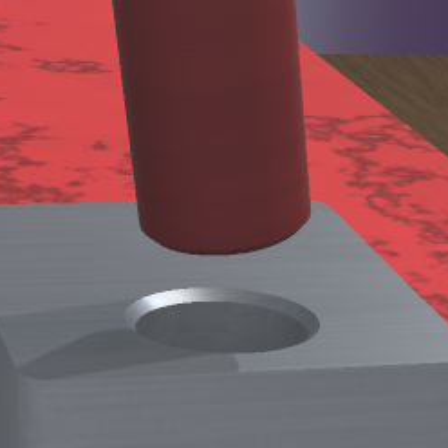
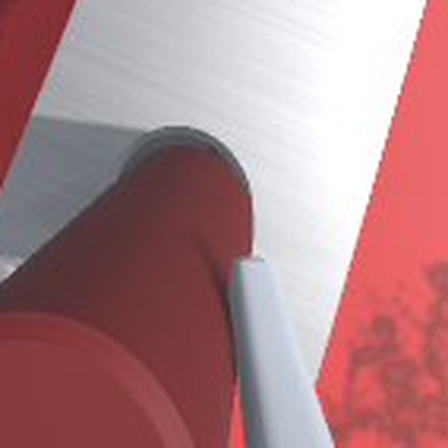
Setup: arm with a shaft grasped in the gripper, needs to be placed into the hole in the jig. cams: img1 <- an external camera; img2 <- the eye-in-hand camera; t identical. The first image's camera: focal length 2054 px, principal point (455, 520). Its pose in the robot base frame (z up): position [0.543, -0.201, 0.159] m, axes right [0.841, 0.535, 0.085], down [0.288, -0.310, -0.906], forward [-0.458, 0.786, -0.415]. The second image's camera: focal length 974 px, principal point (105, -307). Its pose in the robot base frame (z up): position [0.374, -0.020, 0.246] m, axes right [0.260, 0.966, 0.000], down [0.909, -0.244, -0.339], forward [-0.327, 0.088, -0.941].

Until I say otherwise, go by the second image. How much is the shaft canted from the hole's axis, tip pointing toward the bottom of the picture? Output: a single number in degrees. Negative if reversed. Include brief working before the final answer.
Tip at (184, 219)
50 mm back along its center line: (138, 309)
If it were straight, that would be at (223, 307)
The difference has a component of 3.2 px toward the bottom of the picture
At about 11.91 px/mm, that's 3.2 / 11.91 = 0.3 mm
Its back end leans asin(0.3 / 50) = 0° that way
Answer: 0
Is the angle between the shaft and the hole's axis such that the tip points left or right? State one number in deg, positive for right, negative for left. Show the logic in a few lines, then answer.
Tip at (184, 219)
50 mm back along its center line: (138, 309)
If it were straight, that would be at (223, 307)
The difference has a component of 84.8 px left
At about 10.31 px/mm, that's 84.8 / 10.31 = 8.2 mm
Its back end leans asin(8.2 / 50) = 9° that way, so its tip points right
Answer: 9
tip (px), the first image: (226, 224)
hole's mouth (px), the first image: (222, 319)
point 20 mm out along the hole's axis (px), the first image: (229, 156)
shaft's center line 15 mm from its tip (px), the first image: (214, 102)
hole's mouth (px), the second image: (178, 207)
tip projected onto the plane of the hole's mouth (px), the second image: (178, 207)
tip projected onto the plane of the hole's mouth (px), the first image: (222, 319)
